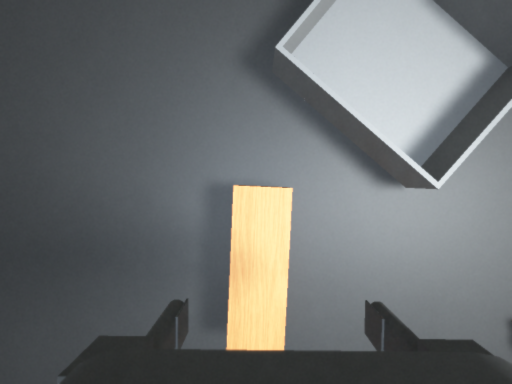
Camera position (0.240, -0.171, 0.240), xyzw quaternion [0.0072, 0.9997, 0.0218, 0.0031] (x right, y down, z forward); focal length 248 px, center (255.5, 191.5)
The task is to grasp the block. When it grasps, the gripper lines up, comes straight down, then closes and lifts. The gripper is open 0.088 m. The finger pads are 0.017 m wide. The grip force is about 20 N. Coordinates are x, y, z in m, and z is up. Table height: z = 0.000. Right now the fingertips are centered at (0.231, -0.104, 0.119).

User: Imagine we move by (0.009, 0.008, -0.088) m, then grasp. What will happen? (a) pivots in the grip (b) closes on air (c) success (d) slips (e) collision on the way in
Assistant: c

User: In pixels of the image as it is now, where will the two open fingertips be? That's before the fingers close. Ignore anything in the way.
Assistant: (207, 268) and (309, 269)
